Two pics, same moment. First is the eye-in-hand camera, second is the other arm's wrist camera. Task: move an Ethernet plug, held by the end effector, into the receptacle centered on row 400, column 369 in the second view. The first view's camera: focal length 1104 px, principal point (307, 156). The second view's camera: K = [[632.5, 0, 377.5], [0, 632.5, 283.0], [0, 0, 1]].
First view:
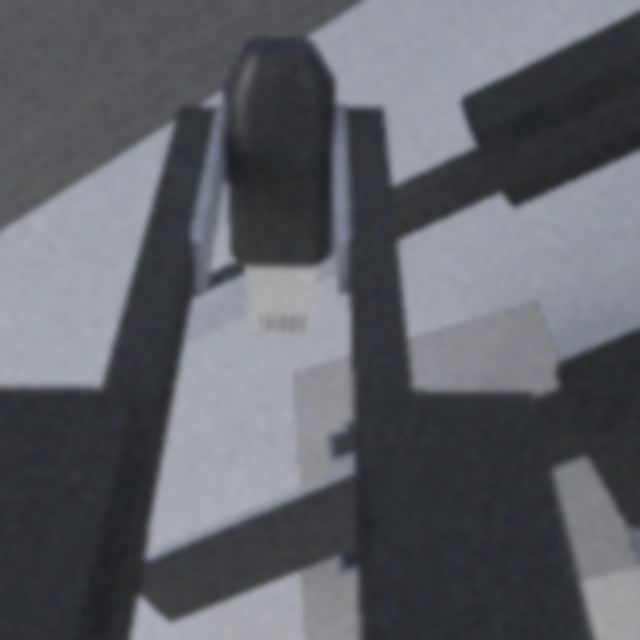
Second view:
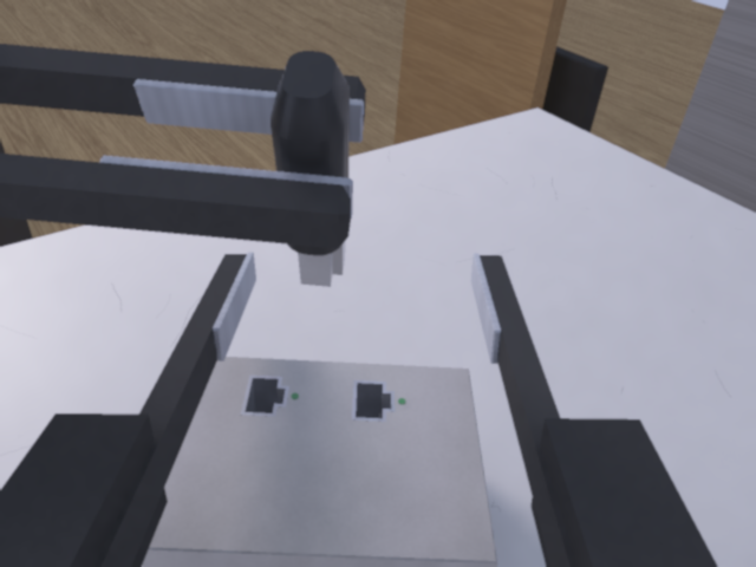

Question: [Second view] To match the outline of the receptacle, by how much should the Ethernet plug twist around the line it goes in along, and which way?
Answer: Anticlockwise, 3°.

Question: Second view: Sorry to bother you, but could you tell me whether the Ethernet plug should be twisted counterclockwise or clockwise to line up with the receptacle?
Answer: Counterclockwise

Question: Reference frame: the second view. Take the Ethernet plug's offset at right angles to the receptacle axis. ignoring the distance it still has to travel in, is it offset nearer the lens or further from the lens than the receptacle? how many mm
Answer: further from the lens, 2.0 mm

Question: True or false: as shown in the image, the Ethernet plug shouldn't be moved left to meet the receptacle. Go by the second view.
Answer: True

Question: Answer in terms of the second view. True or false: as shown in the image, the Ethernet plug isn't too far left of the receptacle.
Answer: False

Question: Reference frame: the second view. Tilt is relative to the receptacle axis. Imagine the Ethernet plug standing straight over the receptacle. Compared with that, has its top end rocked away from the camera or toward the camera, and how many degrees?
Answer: Toward the camera, 19 degrees.

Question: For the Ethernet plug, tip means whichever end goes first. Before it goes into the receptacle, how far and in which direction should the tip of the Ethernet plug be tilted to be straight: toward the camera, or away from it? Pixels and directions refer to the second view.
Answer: 19° toward the camera
